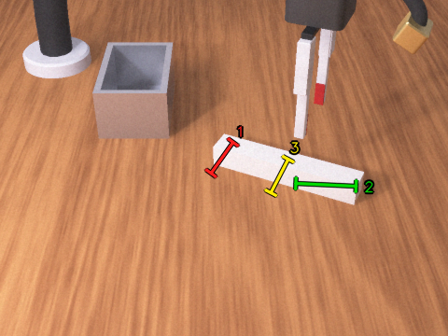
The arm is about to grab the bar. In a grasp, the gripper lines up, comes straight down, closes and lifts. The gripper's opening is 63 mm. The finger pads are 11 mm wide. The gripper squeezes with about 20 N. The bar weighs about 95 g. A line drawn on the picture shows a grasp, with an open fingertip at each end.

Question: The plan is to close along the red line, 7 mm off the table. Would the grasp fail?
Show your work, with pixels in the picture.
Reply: Open fingertips: (211, 173) and (233, 142)
Way in: clear.
The fingers overlap it by 17 mm from their tips.
Width at the pads: 27 mm
Once gripped, the pads press on it head-on.
Weight: about 95 g
Center of mass: (286, 168), 74 mm horizontally from the middle of where it's gripped
The pads can hold that.
Answer: No.
